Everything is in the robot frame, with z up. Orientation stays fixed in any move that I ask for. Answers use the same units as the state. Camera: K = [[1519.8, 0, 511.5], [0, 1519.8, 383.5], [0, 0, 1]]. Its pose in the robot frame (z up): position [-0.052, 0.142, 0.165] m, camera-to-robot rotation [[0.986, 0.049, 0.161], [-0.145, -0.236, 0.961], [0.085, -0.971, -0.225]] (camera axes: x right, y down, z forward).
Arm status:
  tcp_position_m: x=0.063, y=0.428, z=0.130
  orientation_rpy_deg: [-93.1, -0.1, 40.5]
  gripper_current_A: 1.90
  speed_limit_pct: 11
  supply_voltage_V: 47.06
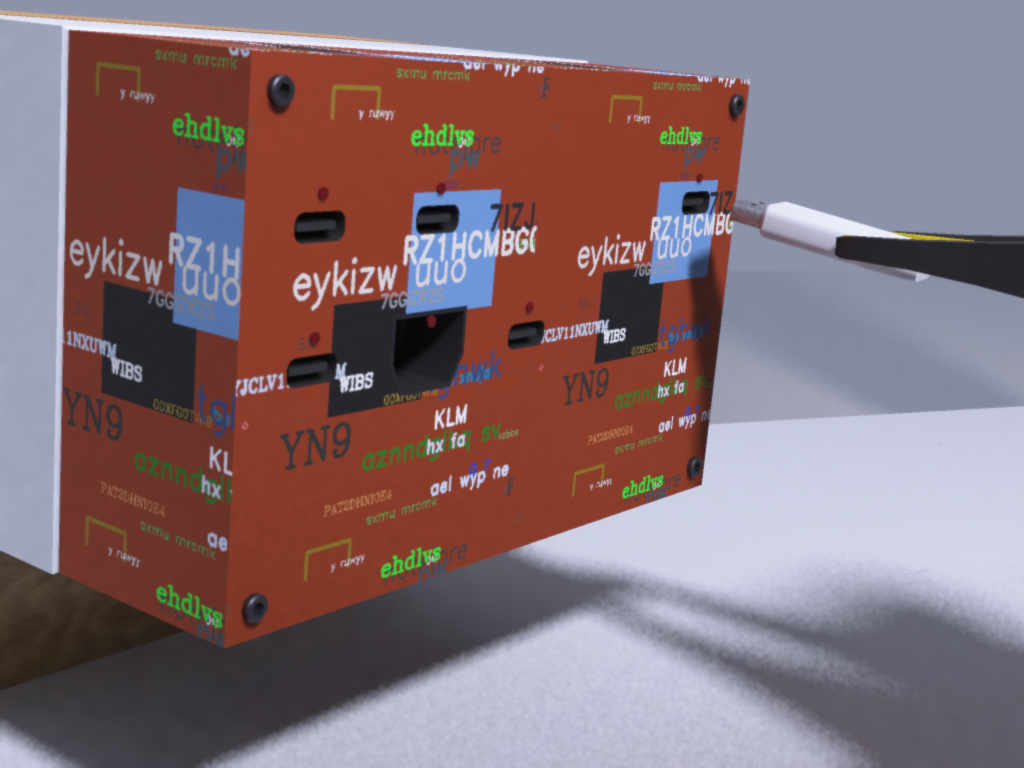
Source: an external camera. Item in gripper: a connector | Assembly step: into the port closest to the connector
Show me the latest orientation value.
[-93.1, -0.1, 40.5]
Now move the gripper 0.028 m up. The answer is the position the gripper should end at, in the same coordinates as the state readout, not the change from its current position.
x=0.063, y=0.428, z=0.158
